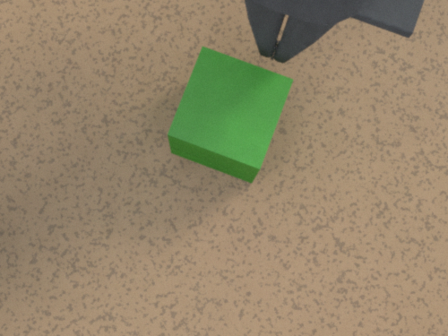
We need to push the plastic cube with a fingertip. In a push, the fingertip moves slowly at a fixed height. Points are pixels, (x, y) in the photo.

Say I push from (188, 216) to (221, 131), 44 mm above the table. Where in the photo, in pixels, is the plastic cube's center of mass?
(228, 118)

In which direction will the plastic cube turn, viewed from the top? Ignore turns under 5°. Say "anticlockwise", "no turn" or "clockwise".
no turn
